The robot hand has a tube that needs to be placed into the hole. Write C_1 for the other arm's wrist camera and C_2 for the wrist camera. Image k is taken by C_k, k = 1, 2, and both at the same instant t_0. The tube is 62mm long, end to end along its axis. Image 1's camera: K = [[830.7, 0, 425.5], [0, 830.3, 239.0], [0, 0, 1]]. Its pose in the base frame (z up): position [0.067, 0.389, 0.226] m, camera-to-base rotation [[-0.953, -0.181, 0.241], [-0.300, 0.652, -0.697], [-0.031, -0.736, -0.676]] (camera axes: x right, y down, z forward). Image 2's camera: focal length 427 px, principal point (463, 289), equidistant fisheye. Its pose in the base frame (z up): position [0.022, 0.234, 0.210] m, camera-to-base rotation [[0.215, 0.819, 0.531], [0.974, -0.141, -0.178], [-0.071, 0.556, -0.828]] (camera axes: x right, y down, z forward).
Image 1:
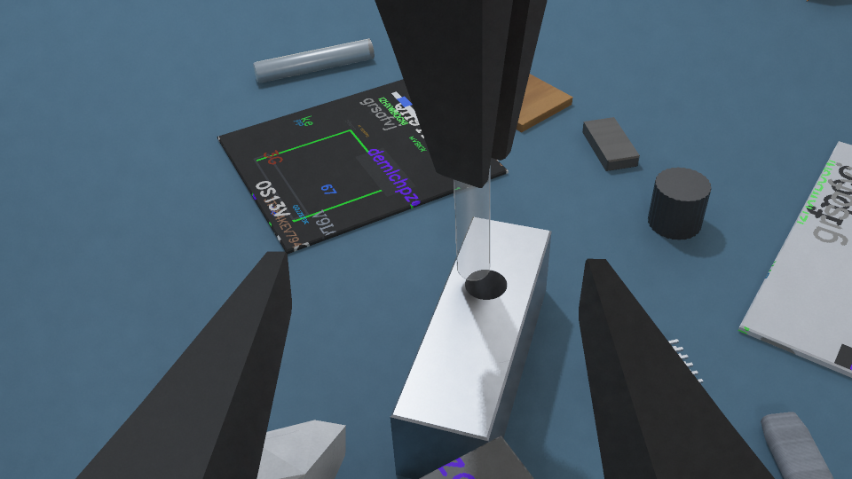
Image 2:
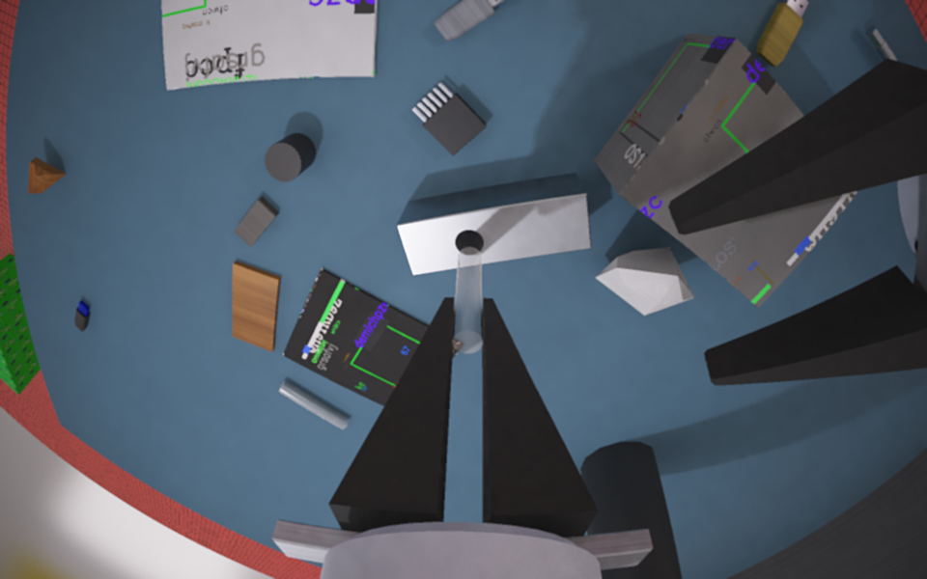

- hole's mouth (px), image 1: (486, 284)
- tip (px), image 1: (473, 269)
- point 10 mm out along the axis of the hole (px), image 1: (486, 262)
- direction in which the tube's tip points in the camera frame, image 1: [0.05, 0.71, 0.71]
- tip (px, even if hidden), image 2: (469, 256)
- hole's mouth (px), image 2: (469, 242)
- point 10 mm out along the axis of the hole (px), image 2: (467, 252)
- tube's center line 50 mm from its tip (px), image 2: (468, 322)
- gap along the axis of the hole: 5.1 mm
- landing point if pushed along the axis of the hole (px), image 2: (470, 250)
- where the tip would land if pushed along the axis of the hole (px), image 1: (473, 280)
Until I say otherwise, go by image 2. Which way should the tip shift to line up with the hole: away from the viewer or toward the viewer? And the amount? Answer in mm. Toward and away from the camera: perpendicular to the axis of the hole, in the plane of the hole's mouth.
toward, 4.3 mm
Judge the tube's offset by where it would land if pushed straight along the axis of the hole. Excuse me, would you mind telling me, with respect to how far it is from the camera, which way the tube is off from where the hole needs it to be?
Too far from the camera
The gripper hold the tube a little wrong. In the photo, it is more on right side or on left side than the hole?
Right side
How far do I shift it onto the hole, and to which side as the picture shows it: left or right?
1.0 mm to the left
